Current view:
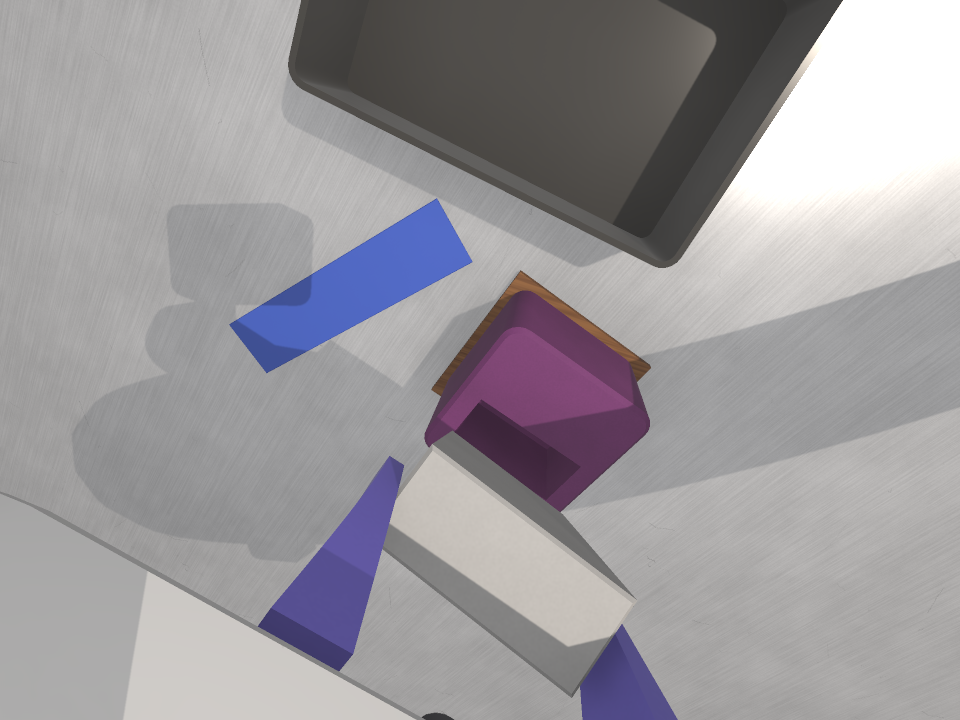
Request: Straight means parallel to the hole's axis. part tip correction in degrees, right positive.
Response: 4
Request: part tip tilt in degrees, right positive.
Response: -4
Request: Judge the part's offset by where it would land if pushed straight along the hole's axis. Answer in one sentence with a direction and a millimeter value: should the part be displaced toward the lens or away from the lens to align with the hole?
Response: It should be displaced 3 mm away from the lens.
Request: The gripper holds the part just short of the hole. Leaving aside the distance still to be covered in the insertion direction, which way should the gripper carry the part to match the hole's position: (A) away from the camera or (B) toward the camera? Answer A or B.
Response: A
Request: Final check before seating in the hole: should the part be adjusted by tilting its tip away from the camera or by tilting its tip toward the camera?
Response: It should be adjusted by tilting its tip 32° toward the camera.
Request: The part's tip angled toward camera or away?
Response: away
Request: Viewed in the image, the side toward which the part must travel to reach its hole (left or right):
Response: Right
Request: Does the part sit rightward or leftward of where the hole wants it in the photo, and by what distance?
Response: Leftward, 8 mm
